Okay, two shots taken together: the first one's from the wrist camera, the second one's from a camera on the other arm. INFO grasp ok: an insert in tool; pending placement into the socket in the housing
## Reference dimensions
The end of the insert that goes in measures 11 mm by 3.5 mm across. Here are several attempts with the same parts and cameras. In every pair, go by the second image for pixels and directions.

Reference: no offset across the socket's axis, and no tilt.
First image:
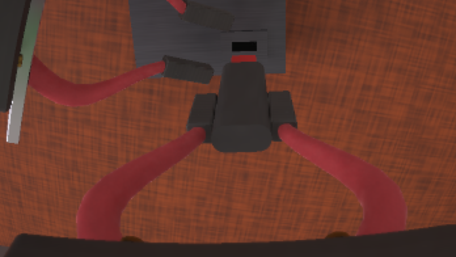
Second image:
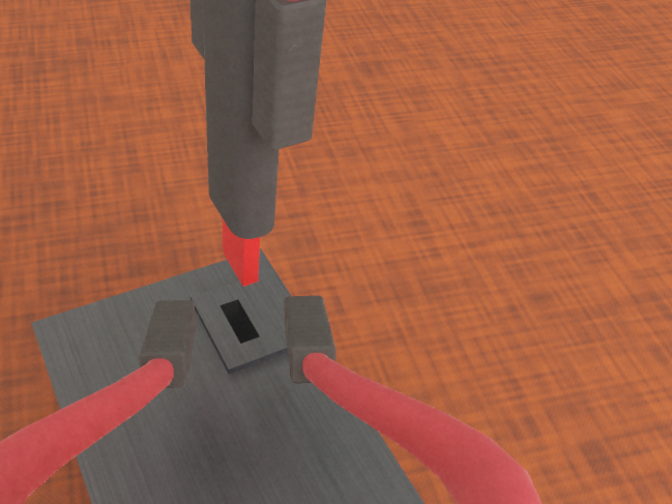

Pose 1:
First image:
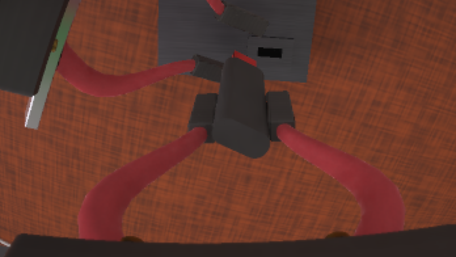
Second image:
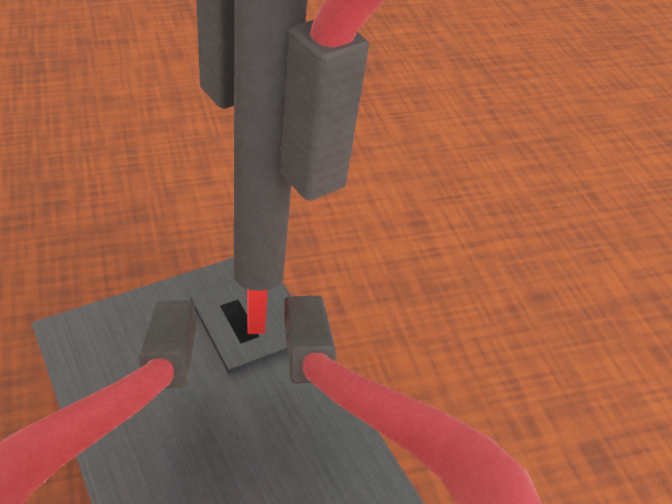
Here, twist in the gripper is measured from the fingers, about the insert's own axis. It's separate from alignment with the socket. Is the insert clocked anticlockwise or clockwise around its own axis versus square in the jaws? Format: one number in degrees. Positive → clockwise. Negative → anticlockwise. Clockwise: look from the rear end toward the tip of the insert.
30

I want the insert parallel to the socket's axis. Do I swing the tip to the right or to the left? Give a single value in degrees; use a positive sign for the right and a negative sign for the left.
0

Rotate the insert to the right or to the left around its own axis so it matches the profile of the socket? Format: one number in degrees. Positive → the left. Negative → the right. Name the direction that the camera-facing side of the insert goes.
-24
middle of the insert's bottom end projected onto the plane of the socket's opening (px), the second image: (253, 366)
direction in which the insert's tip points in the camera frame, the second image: [-0.04, 0.64, 0.77]

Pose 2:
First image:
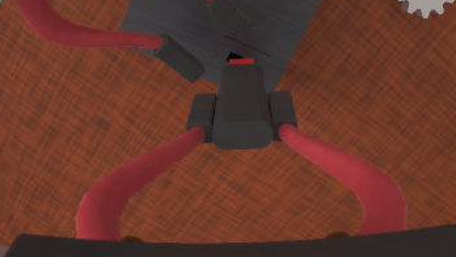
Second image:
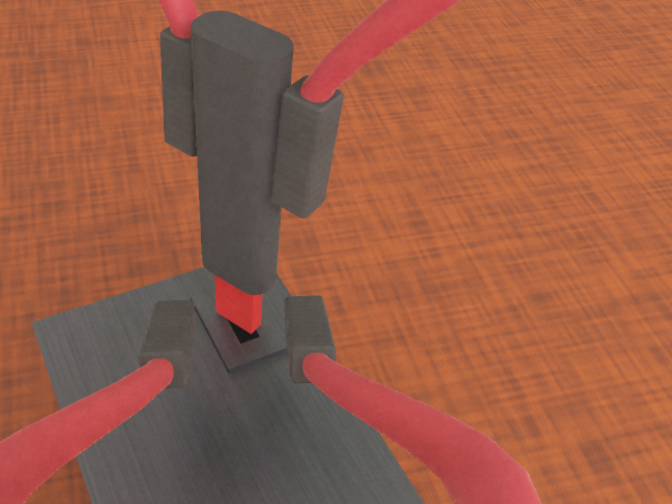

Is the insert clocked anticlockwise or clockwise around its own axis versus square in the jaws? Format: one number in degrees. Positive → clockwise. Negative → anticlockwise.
0

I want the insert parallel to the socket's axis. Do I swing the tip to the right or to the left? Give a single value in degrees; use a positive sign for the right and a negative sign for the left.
0

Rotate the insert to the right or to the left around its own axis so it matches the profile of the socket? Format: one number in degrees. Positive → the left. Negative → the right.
28
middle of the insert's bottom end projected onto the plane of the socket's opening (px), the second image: (238, 319)
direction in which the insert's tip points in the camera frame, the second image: [-0.04, 0.64, 0.77]

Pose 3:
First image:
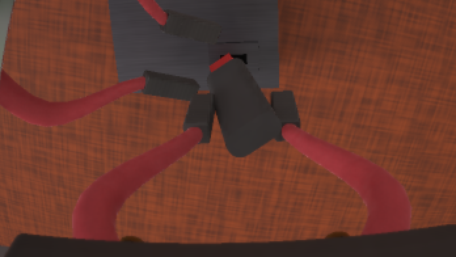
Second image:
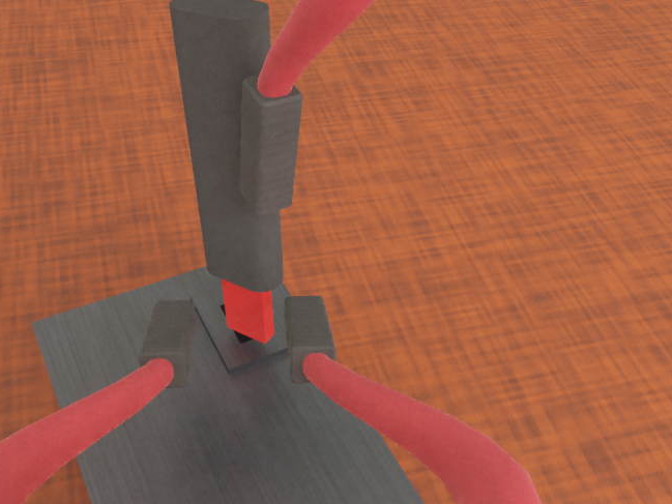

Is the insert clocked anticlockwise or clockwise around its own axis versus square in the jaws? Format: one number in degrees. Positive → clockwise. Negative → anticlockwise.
-30

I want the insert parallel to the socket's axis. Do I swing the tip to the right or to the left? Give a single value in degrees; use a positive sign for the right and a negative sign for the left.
-5

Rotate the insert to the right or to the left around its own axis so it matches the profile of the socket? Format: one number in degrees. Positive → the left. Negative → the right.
30
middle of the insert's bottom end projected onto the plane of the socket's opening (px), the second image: (250, 338)
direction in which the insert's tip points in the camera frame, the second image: [0.06, 0.76, 0.65]

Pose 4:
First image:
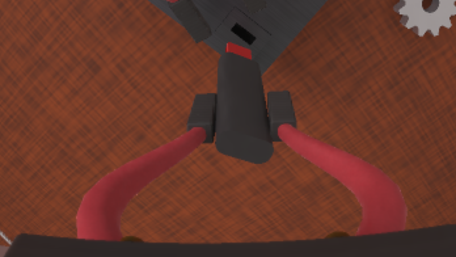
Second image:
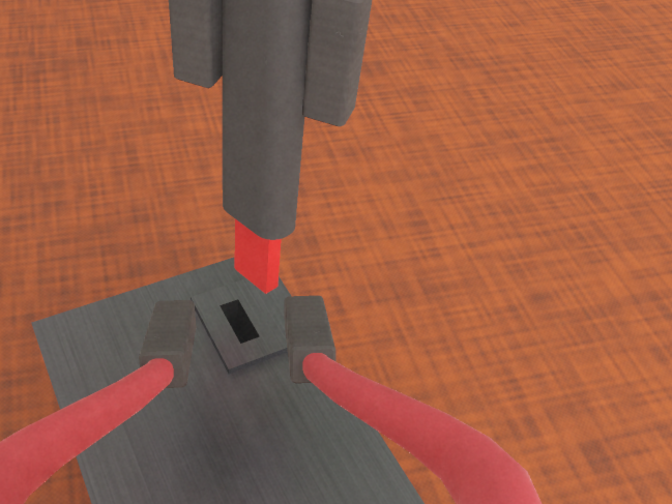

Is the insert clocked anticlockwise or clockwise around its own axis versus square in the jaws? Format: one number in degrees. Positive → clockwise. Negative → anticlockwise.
25

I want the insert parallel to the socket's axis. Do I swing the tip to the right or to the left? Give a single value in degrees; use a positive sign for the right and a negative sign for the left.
0

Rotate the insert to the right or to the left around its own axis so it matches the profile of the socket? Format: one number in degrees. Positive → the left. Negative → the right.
16
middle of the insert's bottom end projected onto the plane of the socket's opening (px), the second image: (254, 314)
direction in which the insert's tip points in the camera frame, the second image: [-0.04, 0.73, 0.68]
